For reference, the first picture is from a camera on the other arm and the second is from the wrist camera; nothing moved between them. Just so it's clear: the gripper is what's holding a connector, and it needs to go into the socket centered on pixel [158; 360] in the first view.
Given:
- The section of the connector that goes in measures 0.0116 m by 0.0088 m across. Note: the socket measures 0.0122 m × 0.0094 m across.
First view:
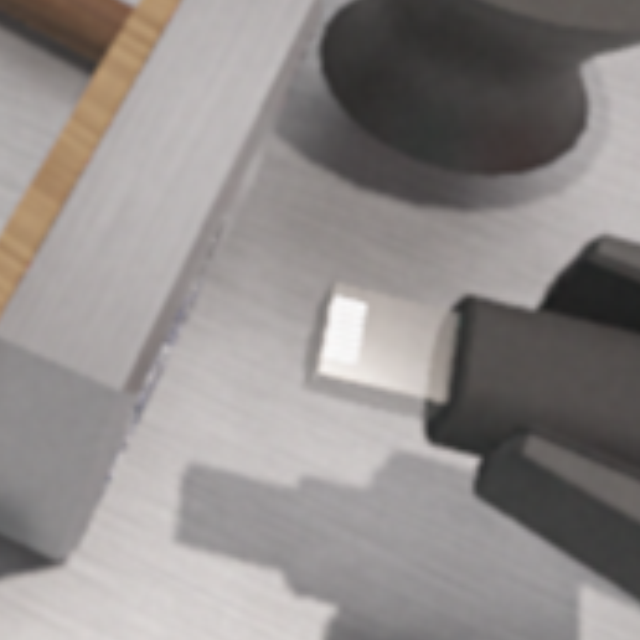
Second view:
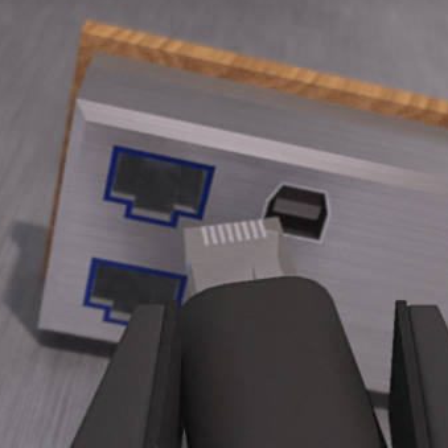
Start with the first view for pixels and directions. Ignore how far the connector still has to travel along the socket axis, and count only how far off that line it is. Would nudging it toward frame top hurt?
Yes

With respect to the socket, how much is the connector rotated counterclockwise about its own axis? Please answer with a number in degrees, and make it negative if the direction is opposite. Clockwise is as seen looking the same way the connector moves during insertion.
14

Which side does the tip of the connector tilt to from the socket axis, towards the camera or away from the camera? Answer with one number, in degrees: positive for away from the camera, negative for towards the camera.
-8

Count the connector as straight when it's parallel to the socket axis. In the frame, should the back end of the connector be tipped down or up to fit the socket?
down

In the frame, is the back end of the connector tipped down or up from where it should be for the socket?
up

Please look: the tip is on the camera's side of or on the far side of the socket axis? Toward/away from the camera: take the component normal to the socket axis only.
far side

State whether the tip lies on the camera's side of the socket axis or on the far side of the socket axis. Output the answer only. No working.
far side

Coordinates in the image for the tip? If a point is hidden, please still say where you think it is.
(317, 336)

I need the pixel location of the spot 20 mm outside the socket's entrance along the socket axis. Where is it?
(319, 430)

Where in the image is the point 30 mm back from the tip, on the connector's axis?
(575, 400)

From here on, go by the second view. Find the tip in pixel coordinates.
(231, 242)

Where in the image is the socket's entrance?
(158, 183)

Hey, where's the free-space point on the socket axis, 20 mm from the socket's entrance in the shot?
(141, 270)

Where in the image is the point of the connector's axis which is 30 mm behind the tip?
(279, 426)

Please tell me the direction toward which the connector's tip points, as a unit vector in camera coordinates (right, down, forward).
[-0.20, -0.52, 0.83]

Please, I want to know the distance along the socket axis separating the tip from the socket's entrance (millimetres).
15.6 mm

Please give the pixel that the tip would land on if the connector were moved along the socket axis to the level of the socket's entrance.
(236, 177)

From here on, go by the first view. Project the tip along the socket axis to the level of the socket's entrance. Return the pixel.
(193, 284)

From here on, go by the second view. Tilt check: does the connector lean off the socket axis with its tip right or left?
left
